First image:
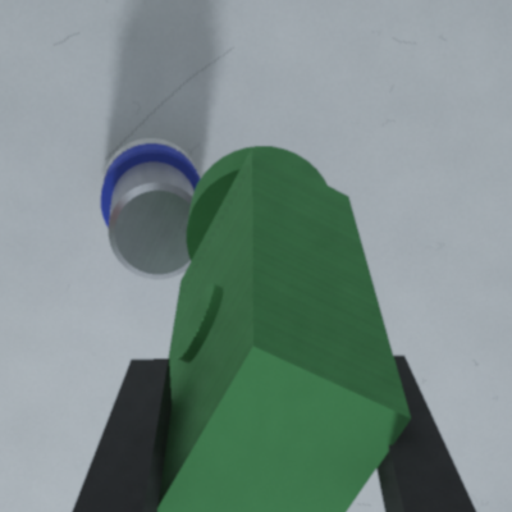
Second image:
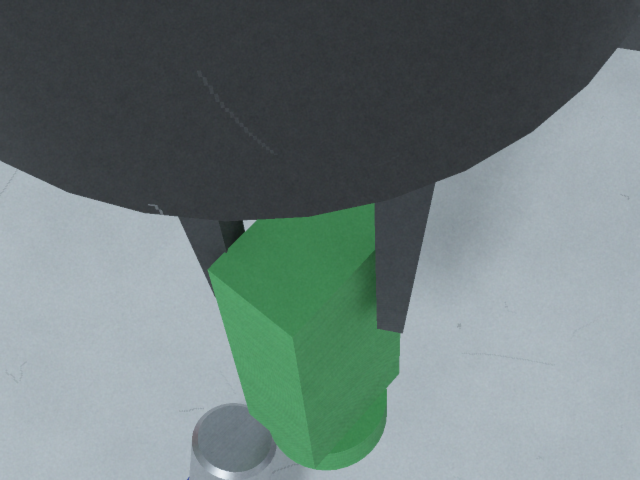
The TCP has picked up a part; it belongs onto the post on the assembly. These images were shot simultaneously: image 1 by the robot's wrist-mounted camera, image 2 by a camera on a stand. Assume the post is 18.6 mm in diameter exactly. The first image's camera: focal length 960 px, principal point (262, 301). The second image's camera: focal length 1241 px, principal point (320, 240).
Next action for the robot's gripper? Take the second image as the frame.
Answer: Swing the part's back end 8° right and 10° away from the camera, pivoting on its leading end. Shift the part 18 mm left and 3 mm towards the camera. Then guide it straight on.
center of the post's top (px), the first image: (158, 232)
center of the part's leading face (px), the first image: (262, 215)
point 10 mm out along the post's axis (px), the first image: (159, 243)
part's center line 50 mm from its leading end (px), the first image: (266, 350)
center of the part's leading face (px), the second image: (327, 412)
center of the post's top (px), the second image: (234, 438)
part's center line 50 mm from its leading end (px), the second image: (315, 317)
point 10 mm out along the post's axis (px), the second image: (237, 416)
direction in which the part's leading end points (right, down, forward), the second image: [0.05, 0.46, 0.89]
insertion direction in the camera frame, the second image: [-0.11, 0.58, 0.81]
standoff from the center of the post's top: 13 mm
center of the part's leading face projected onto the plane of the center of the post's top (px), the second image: (320, 439)
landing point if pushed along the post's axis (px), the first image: (253, 203)
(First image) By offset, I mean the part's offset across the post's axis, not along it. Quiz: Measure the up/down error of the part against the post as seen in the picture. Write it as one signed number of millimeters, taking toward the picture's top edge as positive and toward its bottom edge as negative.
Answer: +5 mm
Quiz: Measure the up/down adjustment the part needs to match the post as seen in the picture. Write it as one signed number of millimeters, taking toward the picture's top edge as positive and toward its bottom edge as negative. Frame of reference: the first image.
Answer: -5 mm
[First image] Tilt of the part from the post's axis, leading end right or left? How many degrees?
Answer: right, 7°
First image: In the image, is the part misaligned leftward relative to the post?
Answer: No
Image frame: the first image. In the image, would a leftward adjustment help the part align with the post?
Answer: Yes
